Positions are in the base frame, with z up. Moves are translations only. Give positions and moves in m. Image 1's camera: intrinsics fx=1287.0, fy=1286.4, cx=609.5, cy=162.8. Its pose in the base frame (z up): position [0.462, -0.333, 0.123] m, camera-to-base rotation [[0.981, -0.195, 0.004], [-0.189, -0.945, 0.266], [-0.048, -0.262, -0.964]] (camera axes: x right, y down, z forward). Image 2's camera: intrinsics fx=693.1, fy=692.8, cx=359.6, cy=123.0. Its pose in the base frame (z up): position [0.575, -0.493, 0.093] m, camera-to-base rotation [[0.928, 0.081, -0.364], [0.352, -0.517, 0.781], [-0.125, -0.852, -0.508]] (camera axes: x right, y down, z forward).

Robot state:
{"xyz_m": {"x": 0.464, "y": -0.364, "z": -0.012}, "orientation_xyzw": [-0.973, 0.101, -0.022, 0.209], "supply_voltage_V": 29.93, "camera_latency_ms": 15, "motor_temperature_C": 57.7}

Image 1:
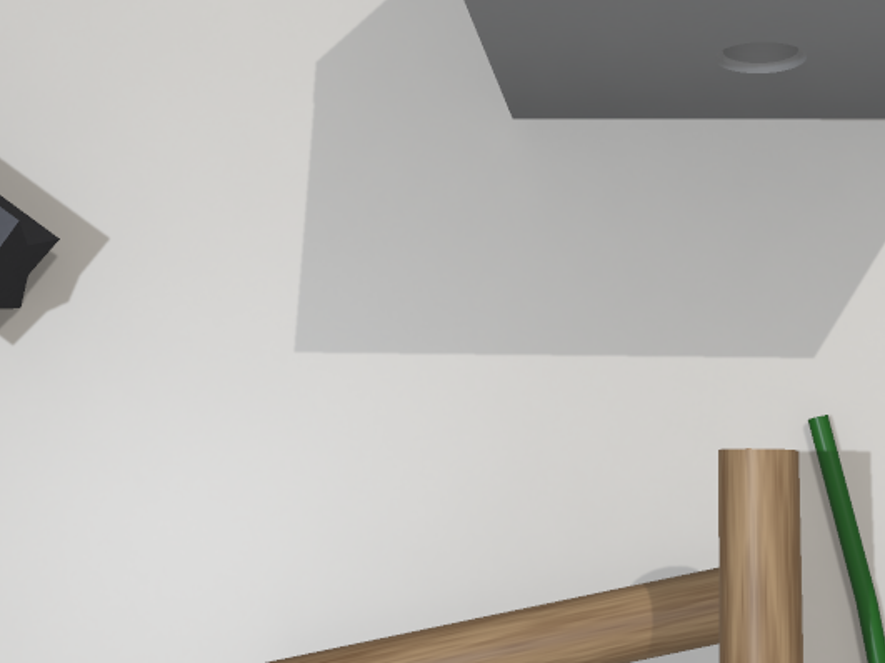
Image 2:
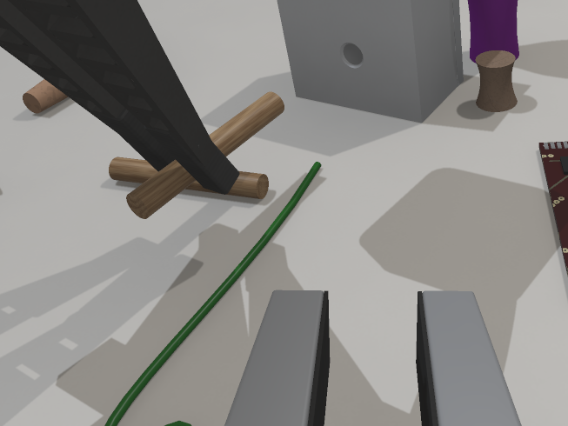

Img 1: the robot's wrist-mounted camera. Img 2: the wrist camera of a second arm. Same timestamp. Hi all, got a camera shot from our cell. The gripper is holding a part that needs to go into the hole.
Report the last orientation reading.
[-0.973, 0.101, -0.022, 0.209]
